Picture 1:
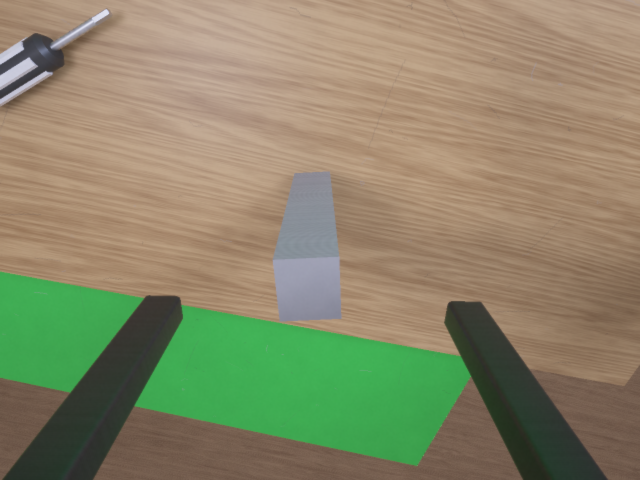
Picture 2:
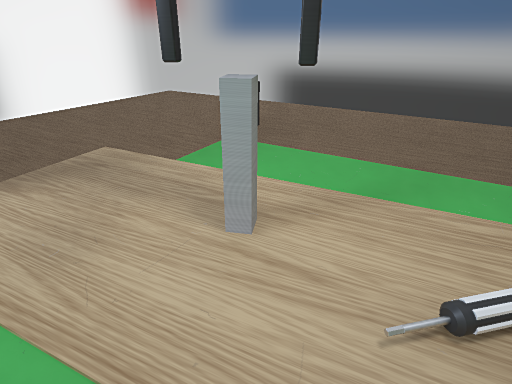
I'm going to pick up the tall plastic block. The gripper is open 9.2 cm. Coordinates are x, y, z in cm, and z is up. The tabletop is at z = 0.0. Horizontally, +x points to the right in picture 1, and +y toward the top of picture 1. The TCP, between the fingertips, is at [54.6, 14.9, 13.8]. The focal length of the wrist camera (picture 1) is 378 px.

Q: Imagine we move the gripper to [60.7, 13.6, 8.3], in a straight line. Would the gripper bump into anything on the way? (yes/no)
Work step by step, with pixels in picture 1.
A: Path of the gripper's tip: [314, 308] to [439, 267]
Height above the table: 13.8 cm to 8.3 cm
After 4.3 cm, a finger hits the tall plastic block at [277, 299].
Answer: yes
